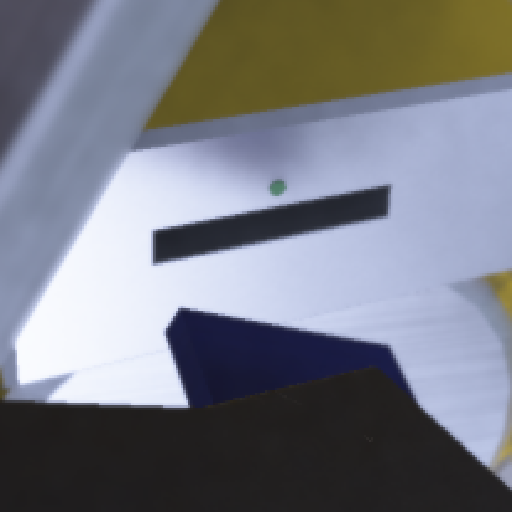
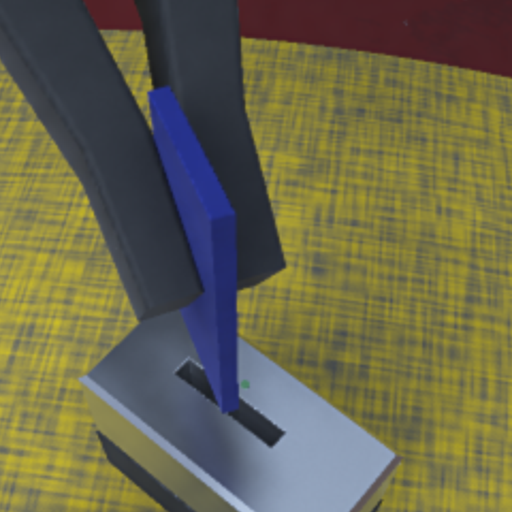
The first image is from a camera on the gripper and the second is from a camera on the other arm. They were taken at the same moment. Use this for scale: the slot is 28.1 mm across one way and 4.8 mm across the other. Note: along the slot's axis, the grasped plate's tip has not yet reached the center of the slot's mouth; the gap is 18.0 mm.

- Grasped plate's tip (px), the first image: (282, 337)
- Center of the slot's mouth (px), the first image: (276, 223)
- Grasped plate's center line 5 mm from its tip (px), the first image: (295, 367)
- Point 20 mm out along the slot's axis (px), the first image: (325, 328)
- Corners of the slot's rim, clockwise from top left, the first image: (153, 231), (390, 185), (388, 216), (154, 264)
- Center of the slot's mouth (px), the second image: (229, 401)
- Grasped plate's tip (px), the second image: (207, 355)
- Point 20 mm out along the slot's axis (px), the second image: (228, 356)
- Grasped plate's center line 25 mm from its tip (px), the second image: (200, 285)
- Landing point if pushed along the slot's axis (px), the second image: (209, 395)
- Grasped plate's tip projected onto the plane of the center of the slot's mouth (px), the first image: (241, 241)

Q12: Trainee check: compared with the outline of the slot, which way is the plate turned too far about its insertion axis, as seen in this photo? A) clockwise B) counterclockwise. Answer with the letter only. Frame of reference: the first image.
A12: A

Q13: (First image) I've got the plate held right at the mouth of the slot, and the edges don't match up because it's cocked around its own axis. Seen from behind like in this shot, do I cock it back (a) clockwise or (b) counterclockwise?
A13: b

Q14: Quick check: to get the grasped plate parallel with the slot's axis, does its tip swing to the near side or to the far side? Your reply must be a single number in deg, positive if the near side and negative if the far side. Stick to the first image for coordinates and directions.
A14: -1

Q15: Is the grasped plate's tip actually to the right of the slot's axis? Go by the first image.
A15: No

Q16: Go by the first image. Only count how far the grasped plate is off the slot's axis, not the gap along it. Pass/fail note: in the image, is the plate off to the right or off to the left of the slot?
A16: Off to the left
